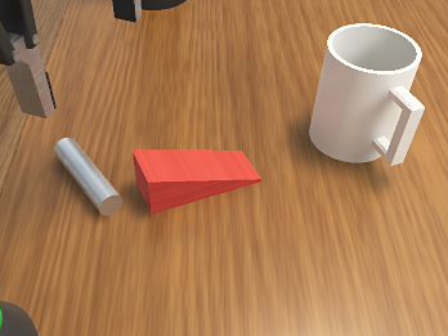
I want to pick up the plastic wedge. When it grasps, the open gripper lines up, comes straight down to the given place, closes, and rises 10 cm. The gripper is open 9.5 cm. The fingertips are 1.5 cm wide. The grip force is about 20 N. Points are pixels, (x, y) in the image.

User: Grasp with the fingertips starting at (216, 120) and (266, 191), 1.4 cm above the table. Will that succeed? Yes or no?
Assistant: No
